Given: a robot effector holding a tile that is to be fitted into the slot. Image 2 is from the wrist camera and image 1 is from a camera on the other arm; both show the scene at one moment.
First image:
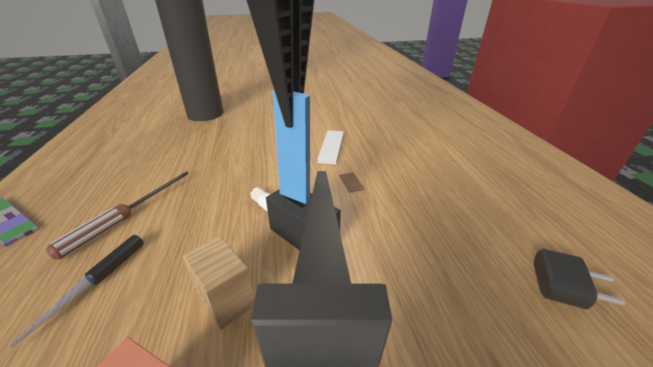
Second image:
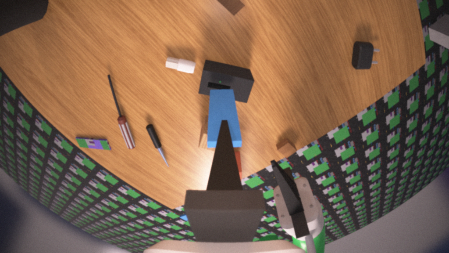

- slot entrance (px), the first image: (294, 199)
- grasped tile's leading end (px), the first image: (294, 196)
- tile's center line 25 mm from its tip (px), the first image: (293, 170)
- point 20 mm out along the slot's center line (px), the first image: (293, 179)
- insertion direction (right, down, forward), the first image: [0.01, 0.82, 0.57]
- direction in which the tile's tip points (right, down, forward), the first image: [-0.02, 0.82, 0.57]
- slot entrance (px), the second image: (218, 86)
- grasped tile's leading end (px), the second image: (221, 91)
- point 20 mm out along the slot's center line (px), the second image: (218, 95)
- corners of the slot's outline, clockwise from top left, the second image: (208, 81), (230, 86), (229, 91), (207, 87)
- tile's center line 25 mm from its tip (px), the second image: (222, 103)
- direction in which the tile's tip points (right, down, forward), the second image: [-0.04, -0.59, 0.81]
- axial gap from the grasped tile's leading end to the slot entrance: 6.5 mm
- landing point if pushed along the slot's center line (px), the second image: (221, 89)
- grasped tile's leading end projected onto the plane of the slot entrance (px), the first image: (295, 203)
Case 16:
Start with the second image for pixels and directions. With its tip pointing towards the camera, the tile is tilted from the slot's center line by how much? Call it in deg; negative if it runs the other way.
-1
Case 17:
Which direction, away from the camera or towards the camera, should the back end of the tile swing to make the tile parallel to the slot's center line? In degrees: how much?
1° away
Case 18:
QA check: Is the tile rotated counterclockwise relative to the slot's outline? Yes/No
Yes
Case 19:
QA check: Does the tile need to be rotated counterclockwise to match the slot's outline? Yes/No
No
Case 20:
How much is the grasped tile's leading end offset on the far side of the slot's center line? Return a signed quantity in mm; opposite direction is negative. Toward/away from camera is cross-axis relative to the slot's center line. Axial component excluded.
3.3
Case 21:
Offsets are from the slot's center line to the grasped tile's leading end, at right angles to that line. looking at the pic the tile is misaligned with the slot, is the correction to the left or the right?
to the left
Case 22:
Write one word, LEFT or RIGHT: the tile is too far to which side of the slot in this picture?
RIGHT
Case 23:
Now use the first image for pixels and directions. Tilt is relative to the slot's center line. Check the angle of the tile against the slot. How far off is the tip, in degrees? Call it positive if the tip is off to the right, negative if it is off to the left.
-2°
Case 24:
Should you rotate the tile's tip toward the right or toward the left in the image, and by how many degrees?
Toward the right, 2°
